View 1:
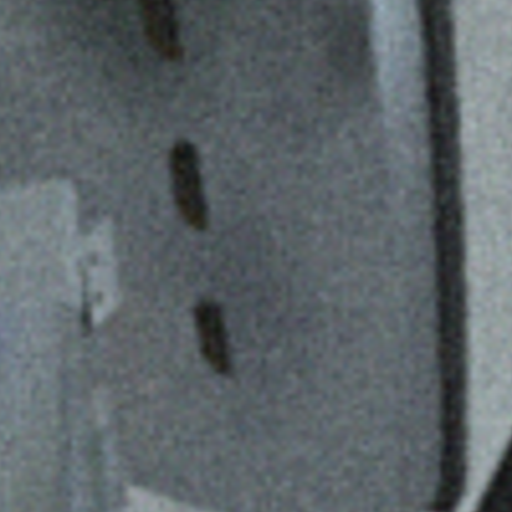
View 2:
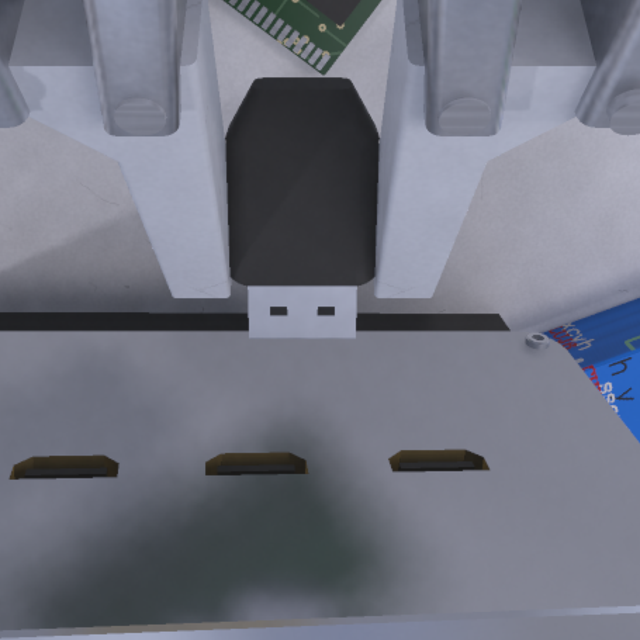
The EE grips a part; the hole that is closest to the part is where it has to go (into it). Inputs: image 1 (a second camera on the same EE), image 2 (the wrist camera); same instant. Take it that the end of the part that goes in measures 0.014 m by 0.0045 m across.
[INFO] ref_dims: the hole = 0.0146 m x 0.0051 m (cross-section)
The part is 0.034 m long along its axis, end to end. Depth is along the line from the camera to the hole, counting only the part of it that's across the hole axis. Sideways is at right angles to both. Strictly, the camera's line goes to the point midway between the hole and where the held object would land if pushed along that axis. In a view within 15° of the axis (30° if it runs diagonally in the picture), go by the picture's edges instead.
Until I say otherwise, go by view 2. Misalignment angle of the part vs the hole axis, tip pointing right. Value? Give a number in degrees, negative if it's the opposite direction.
3
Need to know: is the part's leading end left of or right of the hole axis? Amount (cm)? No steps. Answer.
right, 0.54 cm
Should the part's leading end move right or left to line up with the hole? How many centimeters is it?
left, 0.54 cm
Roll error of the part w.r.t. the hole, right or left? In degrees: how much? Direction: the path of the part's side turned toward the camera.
left, 6 degrees
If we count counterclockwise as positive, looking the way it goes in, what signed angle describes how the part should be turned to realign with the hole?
6°
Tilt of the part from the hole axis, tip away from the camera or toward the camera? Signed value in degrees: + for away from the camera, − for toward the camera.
0
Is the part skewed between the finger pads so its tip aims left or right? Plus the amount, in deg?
0 degrees
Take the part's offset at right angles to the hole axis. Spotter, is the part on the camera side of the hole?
Yes
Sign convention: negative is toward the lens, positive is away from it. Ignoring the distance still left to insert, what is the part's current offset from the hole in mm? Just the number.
-1.7
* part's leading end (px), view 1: [99, 252]
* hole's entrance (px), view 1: [187, 186]
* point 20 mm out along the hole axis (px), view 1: [104, 269]
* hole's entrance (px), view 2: [256, 463]
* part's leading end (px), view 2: [302, 331]
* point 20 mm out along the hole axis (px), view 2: [262, 341]
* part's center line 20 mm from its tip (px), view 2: [302, 190]
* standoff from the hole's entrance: 2.27 cm
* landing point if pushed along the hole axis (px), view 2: [293, 472]
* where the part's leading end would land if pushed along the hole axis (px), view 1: [197, 157]
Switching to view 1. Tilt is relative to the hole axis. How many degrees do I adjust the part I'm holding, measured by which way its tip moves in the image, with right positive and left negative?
2°
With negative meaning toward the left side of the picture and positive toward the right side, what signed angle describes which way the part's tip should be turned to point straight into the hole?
+2°
